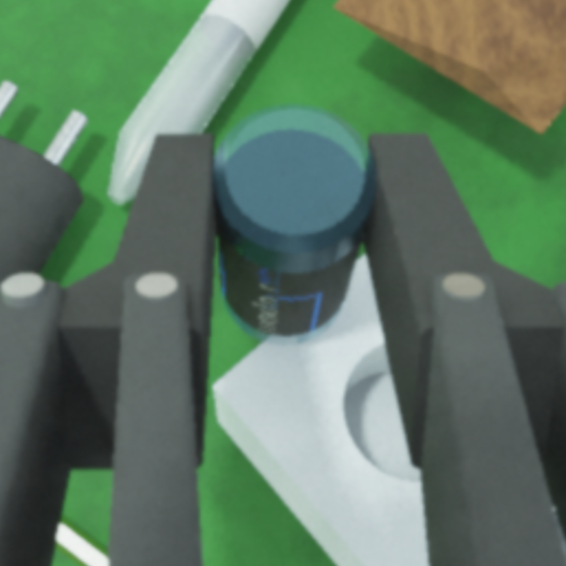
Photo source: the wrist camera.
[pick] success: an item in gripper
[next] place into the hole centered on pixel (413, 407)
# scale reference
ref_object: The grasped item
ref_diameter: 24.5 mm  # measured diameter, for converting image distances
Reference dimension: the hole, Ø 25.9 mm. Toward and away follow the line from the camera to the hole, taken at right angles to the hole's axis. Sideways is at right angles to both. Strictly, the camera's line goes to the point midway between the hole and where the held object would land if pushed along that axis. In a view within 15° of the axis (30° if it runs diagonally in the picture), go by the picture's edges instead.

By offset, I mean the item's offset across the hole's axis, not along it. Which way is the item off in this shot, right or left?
It's off to the left.
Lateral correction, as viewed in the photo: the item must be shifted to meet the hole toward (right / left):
Right
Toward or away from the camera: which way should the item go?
Toward the camera
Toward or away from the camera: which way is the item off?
Away from the camera
